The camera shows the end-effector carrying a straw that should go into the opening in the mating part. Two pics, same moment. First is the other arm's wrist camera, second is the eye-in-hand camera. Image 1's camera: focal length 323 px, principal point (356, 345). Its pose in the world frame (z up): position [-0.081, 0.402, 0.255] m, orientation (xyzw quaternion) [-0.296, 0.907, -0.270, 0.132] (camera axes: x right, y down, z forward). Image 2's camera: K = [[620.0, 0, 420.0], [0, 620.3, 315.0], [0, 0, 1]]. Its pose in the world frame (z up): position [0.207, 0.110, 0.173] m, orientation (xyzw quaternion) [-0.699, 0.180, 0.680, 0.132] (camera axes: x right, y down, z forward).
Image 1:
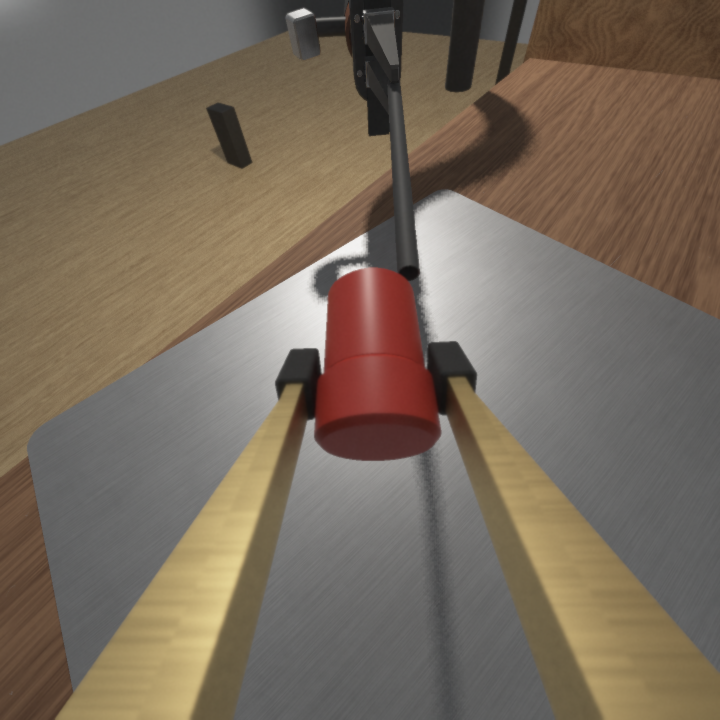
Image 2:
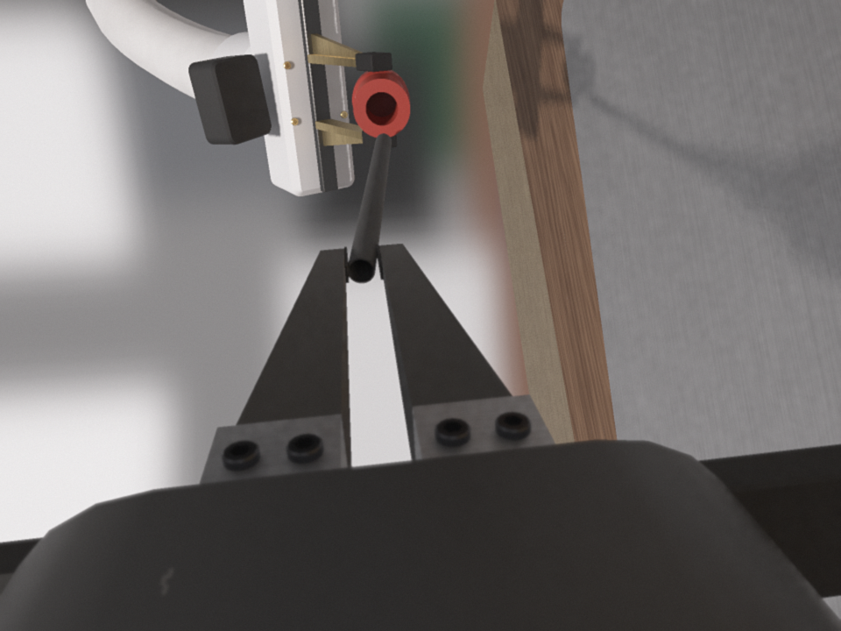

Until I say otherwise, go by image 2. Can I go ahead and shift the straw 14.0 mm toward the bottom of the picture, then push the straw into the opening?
Not yet. That move goes the wrong way. Swing the straw's tail end 3° right and 2° toward the top of the picture, pivoting on its leading end. Move the straw 14.0 mm toward the top of the picture. Then push it straight in.
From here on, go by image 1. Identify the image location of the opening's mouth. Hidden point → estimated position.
(370, 300)
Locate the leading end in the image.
(408, 273)
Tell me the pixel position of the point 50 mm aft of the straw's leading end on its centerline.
(402, 189)
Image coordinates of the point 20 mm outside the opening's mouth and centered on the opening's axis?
(368, 261)
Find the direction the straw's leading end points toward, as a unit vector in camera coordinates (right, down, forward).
[-0.03, 0.85, -0.52]
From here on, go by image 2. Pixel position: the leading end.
(383, 141)
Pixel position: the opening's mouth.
(381, 109)
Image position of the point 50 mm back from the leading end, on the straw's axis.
(379, 168)
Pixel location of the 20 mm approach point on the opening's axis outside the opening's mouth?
(382, 114)
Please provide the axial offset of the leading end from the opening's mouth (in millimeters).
11.9 mm
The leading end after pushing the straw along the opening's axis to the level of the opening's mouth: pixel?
(383, 137)
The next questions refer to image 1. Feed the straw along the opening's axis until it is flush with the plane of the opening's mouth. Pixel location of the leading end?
(412, 297)
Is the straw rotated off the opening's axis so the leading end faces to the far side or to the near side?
far side
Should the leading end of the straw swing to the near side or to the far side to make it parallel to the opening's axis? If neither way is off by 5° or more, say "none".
none
